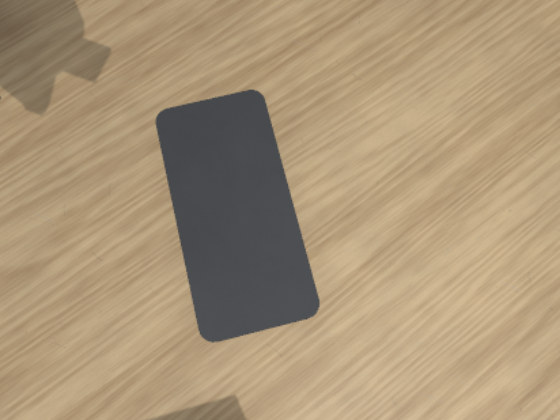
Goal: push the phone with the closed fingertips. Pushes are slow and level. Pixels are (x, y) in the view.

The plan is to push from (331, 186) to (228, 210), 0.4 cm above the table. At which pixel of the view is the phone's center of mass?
(234, 209)

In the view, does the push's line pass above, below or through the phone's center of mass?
Through it

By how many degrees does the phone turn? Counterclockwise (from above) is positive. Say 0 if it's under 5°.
0
